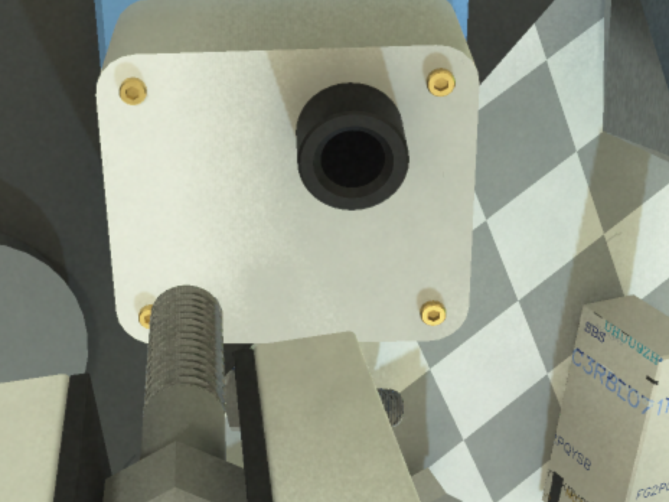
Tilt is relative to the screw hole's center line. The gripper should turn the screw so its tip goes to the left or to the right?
So the tip goes to the right.
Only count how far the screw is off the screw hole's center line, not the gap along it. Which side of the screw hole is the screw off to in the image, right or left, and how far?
Left, 20.4 mm
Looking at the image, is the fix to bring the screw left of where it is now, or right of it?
The fix is to bring it right.
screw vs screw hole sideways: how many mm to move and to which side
20.4 mm, right
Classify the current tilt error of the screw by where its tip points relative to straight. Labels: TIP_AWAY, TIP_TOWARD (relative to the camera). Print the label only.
TIP_AWAY
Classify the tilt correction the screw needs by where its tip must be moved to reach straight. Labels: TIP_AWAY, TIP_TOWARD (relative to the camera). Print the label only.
TIP_TOWARD
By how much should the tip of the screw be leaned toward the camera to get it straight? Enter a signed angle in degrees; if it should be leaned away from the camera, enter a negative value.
2°
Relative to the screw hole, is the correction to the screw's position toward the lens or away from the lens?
Away from the lens
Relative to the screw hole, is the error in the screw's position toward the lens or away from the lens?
Toward the lens
